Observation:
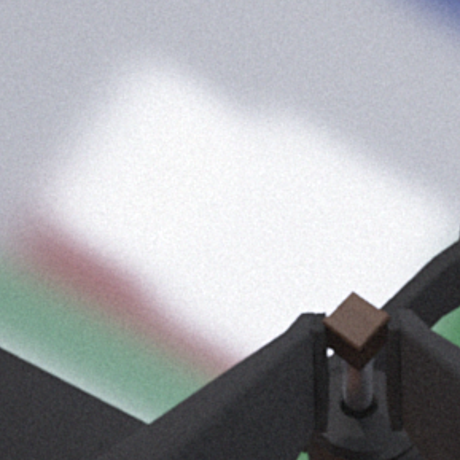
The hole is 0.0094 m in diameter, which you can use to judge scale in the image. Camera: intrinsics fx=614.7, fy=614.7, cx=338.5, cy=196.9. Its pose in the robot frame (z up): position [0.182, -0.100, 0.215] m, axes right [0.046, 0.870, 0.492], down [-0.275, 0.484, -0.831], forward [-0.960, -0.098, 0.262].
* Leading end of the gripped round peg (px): x=358, y=395
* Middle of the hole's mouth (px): x=358, y=402
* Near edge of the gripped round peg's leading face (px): x=358, y=409
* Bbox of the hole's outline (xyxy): [340, 389, 376, 416]
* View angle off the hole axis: 43.4°
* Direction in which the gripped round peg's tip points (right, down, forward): [0.03, 0.66, 0.75]
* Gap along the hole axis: 2.5 mm
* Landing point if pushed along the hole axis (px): x=358, y=402
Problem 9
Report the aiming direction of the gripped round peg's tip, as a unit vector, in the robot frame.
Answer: [-0.90, 0.28, -0.34]
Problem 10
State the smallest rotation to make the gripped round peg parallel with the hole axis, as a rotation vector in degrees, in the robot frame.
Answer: [-2, -18, -10]
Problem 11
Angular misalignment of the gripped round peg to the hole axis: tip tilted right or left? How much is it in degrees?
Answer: Right, 0.5°
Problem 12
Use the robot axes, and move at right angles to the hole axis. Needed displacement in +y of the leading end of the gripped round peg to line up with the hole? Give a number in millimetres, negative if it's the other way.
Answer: 0.1
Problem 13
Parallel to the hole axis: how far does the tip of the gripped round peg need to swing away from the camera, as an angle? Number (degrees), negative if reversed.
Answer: -20.4
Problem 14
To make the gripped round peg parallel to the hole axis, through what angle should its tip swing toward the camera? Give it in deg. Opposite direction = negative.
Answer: 20.4
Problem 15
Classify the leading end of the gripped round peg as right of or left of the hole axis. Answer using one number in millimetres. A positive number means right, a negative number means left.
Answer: -0.1
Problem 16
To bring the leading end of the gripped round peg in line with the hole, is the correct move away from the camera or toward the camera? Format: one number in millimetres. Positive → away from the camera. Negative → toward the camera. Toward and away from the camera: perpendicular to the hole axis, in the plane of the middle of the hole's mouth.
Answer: 0.0
